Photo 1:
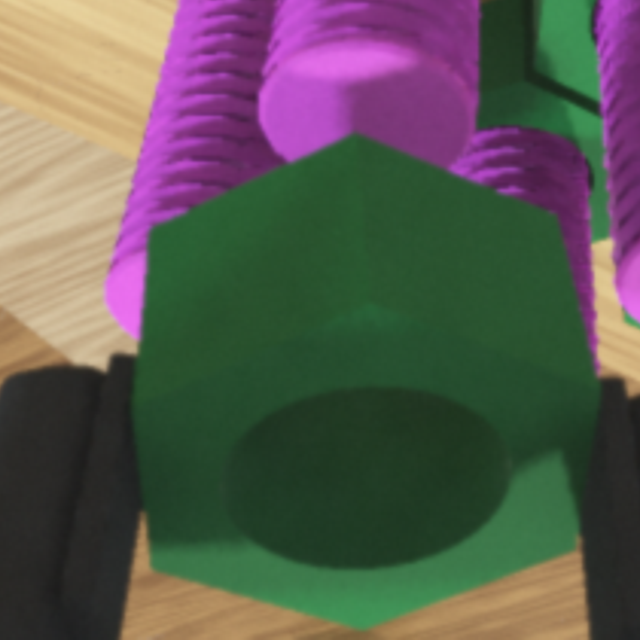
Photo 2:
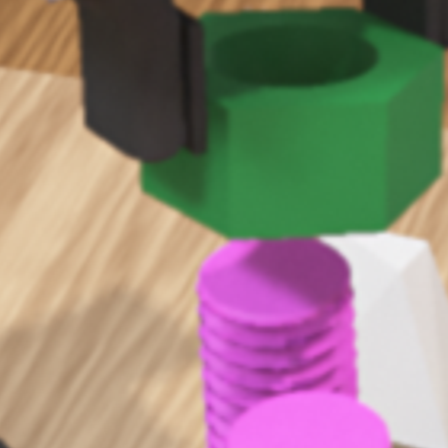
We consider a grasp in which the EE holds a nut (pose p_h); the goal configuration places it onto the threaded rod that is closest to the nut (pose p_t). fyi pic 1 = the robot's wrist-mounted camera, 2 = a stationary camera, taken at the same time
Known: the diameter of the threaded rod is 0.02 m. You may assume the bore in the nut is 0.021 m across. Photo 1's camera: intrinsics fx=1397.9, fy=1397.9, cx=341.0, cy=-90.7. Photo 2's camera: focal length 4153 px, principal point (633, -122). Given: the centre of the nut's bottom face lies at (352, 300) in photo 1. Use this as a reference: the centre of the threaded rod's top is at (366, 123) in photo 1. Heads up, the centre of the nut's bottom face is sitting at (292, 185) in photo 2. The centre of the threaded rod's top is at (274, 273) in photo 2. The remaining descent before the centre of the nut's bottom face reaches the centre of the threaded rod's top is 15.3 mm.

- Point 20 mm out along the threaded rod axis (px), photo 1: (346, 316)
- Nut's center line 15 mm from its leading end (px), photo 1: (364, 459)
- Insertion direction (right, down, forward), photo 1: [0.09, -0.63, 0.77]
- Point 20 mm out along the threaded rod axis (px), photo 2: (267, 137)
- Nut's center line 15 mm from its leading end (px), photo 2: (292, 71)
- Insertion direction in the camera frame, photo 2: [0.00, 0.87, 0.49]
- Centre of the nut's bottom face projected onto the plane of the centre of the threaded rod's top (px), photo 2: (297, 289)
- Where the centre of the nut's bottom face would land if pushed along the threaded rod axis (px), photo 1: (366, 158)
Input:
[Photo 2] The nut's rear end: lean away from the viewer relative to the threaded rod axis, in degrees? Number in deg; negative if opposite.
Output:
10.2
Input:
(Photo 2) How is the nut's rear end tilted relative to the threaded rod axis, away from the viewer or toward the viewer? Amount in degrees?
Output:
Away, 10.2°
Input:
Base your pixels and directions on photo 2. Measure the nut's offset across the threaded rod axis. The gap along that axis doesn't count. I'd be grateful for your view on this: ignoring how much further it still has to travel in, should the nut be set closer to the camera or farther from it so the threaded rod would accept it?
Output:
farther
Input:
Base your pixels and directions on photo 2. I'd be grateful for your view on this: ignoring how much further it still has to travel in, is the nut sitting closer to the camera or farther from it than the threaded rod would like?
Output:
closer
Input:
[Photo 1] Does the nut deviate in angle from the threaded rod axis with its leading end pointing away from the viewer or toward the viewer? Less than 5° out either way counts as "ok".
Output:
Away
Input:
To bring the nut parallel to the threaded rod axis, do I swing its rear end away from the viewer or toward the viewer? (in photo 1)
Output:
Away
